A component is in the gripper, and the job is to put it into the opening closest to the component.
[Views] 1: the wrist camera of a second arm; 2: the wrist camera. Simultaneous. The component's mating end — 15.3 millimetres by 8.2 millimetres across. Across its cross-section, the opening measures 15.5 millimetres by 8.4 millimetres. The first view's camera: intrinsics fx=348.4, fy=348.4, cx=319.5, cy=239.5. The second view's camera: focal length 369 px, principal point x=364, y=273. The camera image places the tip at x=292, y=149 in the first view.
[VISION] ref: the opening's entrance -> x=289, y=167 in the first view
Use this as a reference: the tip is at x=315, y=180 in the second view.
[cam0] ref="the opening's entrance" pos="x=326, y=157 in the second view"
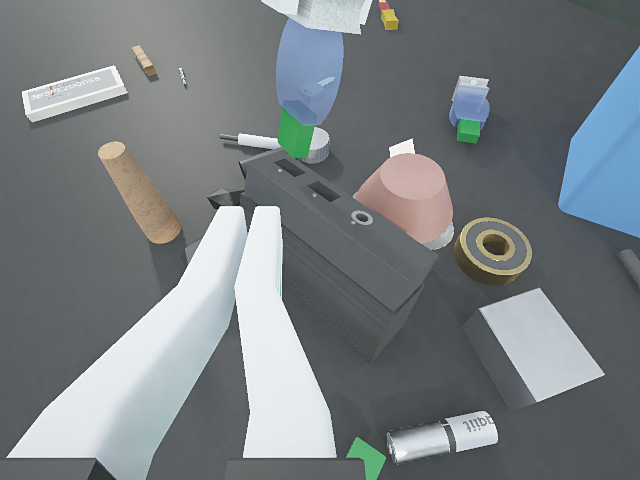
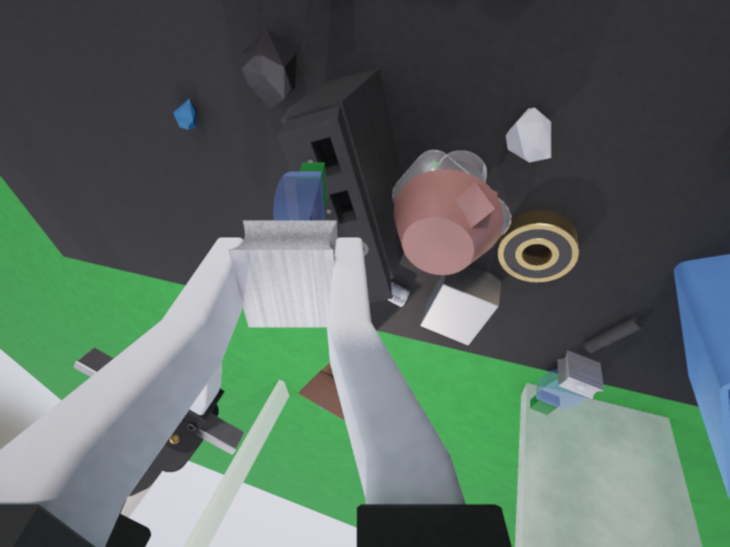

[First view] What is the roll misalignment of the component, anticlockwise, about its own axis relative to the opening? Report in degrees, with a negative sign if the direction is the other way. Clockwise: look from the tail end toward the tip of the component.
-15
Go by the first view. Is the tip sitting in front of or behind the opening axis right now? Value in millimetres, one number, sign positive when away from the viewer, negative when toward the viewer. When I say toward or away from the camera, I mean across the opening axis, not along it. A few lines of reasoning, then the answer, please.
The first view: tip at x=292, y=149, opening at x=289, y=167
The second view: tip at x=315, y=180, opening at x=326, y=157
Let g be the gap along the axis, d the offset away from the first view's camera, and s the offset to the right in the first view
s ≈ -0.4 mm
In the first view it looks 8.3 mm out along the axis: 0.87 g + 0.5 d = 8.3
In the second view it looks 9.5 mm out along the axis: 0.36 g - 0.88 d + 0.3 s = 9.5
Solving: g = 12.8 mm, d = -5.7 mm
So: -5.7
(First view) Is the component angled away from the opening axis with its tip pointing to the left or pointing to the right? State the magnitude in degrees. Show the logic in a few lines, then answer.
Tip at x=292, y=149
50 mm back along its center line: x=314, y=31
If it were straight, that would be at x=314, y=31
The difference has a component of 0.0 px to the right
At about 2.65 px/mm, that's 0.0 / 2.65 = 0.0 mm
Its tail end leans asin(0.0 / 50) = 0° that way
So: 0°
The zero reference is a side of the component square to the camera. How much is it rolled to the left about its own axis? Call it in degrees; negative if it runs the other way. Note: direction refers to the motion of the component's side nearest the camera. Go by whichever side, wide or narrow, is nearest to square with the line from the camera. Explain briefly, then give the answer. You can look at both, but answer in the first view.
Across its tip, its midline runs from x=285, y=150 to x=299, y=149
Square to the camera, that would run from x=284, y=148 to x=300, y=151
So it's rolled about 35° to the right
So: -35
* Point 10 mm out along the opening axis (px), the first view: x=293, y=149
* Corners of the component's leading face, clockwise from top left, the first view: x=277, y=142, x=291, y=141, x=307, y=156, x=292, y=158
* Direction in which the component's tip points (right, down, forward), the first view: [-0.22, 0.73, 0.65]
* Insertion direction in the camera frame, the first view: [-0.22, 0.73, 0.65]
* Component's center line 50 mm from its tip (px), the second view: x=297, y=252
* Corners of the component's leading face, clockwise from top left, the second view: x=303, y=162, x=324, y=162, x=326, y=197, x=307, y=197
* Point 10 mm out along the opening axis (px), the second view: x=324, y=167
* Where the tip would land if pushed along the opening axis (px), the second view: x=318, y=167
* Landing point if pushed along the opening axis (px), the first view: x=287, y=172
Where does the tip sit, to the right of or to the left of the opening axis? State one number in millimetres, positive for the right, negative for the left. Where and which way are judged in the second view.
-2.1
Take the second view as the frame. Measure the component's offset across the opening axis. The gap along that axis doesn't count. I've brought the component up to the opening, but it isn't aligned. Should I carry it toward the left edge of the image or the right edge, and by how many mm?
The right edge, 2.1 mm
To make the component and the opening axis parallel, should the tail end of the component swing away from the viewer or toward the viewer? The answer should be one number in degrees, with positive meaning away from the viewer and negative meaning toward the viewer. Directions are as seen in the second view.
0
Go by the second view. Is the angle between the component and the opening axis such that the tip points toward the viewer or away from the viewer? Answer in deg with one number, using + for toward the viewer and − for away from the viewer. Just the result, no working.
0
